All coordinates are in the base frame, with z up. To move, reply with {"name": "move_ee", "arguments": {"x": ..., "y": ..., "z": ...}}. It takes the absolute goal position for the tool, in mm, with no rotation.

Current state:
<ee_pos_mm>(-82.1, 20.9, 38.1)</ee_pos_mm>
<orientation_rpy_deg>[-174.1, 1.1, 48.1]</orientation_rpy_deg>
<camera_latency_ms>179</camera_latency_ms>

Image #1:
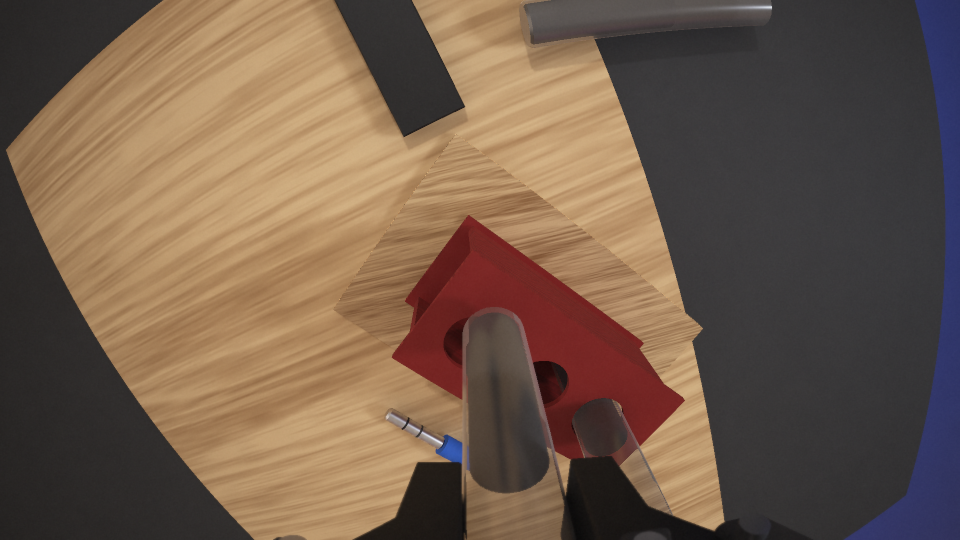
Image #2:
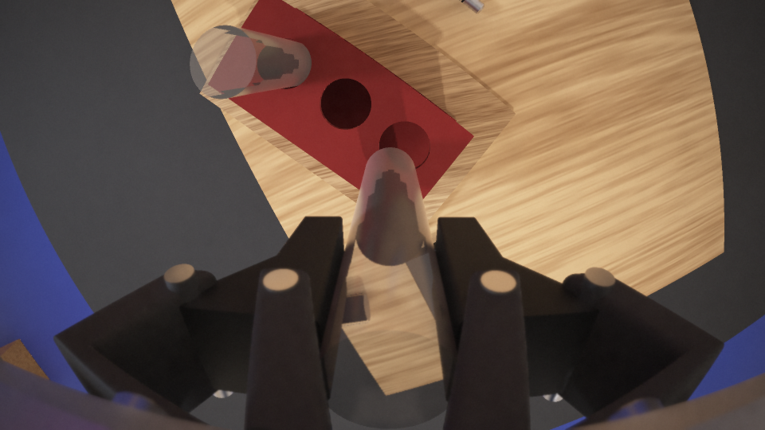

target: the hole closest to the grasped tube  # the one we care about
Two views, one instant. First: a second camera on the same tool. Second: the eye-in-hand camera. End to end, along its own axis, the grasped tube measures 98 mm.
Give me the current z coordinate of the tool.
38.1 mm
